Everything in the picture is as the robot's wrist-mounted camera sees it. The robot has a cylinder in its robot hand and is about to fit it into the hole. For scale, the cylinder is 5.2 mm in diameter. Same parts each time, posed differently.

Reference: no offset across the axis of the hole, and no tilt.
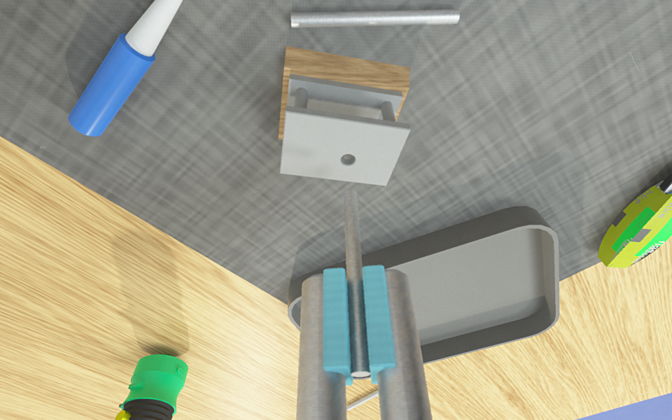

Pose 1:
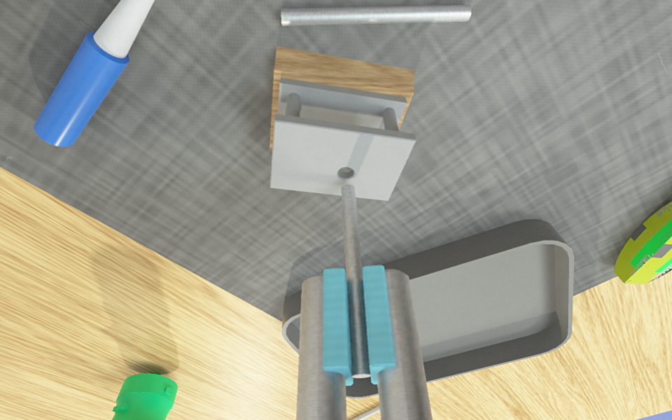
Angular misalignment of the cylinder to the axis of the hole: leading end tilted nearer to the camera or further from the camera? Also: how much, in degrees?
4° nearer
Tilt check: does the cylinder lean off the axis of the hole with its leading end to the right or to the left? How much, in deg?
1° left
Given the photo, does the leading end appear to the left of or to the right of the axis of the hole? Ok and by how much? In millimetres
1 mm right
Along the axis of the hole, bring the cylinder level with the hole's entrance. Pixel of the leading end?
x=347, y=181

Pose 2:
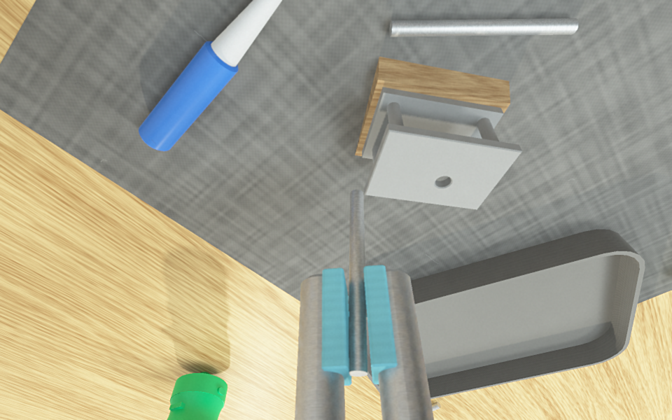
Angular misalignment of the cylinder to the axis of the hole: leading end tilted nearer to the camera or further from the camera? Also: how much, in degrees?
1° further
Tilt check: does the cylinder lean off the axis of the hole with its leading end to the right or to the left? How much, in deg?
1° right
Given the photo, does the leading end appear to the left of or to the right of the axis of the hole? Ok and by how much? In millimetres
33 mm left
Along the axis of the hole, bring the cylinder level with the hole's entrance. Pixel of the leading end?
x=356, y=190

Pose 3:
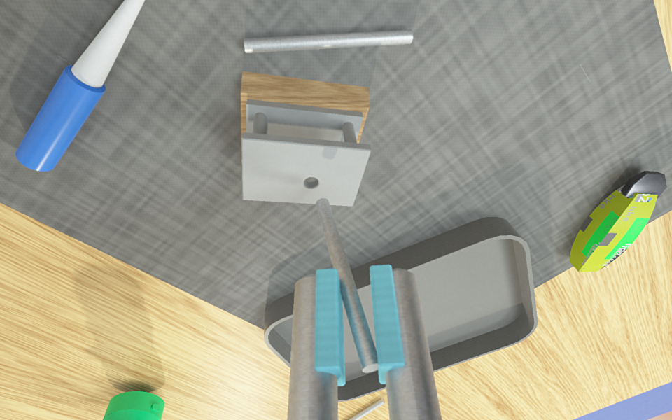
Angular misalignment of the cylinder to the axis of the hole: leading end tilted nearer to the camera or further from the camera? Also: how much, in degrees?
4° further
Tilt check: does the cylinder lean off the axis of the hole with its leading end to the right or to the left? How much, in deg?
8° left
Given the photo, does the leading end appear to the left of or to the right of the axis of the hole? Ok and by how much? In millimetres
4 mm right
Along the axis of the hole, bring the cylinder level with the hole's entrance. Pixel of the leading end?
x=320, y=182

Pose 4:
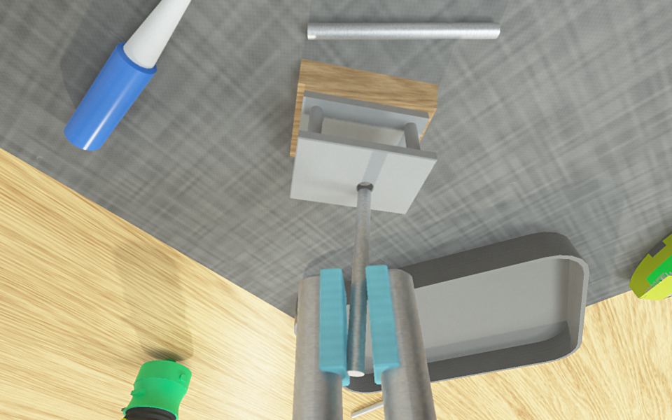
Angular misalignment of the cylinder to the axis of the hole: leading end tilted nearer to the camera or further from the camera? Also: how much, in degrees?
2° further
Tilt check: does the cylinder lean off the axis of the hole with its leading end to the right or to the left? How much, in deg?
3° right
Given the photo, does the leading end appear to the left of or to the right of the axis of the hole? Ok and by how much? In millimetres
0 mm
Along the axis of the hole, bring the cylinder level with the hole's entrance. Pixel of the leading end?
x=364, y=192

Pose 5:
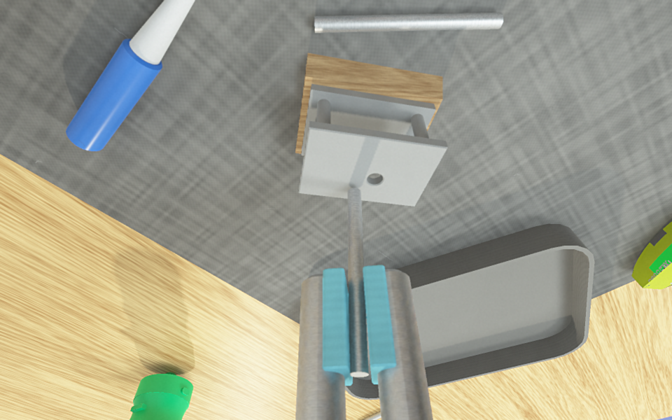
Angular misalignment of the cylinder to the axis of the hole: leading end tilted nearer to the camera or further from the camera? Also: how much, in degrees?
0°
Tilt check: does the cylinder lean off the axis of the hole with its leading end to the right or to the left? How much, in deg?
1° right
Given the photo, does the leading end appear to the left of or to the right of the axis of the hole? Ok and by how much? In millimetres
8 mm left
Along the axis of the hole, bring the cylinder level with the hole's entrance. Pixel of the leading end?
x=353, y=188

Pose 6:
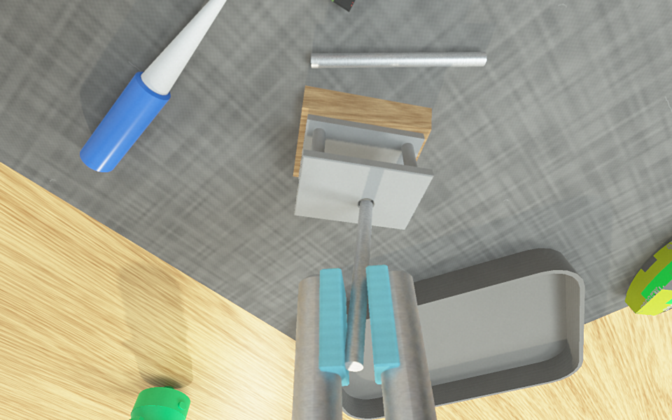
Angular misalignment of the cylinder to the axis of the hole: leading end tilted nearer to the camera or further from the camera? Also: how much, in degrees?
8° further
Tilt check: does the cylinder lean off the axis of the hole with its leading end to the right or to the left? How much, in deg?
5° right
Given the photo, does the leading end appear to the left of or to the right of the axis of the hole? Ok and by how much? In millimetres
0 mm
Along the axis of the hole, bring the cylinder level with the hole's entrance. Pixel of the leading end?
x=366, y=204

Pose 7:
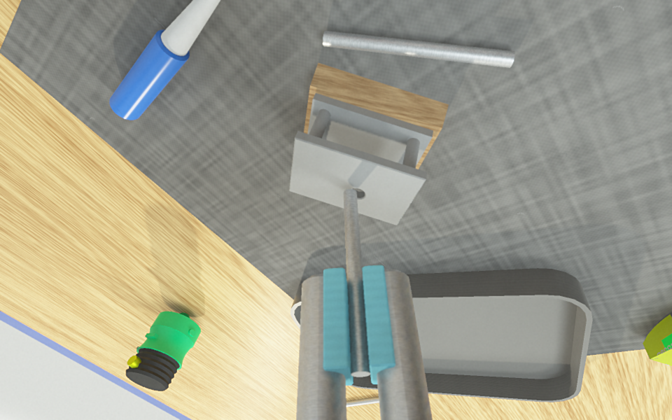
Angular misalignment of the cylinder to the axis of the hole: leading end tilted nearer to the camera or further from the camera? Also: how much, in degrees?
6° further
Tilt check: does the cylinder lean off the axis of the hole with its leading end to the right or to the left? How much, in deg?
15° left
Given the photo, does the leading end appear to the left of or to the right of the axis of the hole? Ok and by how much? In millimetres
3 mm left
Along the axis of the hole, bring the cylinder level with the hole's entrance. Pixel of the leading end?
x=351, y=188
